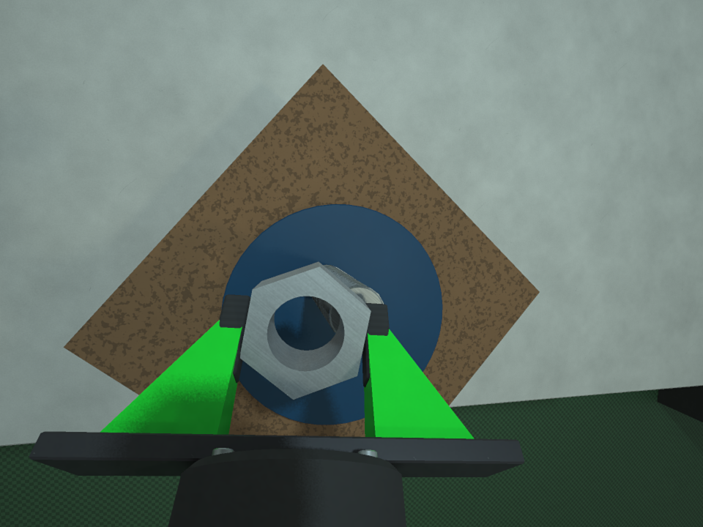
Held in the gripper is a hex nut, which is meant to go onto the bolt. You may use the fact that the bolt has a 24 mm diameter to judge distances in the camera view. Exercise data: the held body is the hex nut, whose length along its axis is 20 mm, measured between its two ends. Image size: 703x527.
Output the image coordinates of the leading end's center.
(307, 318)
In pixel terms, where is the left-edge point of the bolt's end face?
(331, 315)
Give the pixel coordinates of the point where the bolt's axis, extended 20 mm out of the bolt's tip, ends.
(371, 328)
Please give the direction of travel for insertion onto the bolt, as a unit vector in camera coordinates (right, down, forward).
[-0.23, -0.10, 0.97]
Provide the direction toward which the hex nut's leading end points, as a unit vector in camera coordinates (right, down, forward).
[-0.11, -0.08, 0.99]
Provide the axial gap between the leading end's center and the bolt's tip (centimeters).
0.4 cm
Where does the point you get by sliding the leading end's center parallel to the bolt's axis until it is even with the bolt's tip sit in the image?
(306, 316)
